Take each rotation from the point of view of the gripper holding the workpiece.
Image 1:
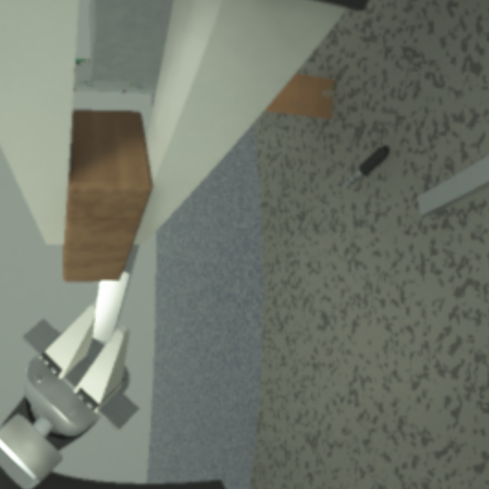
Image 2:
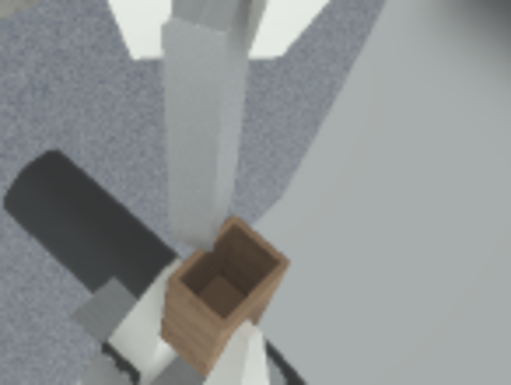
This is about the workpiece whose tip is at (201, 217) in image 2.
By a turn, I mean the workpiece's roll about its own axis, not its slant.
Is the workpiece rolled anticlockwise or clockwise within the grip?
clockwise
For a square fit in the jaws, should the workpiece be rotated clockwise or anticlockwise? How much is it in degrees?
anticlockwise, 24°
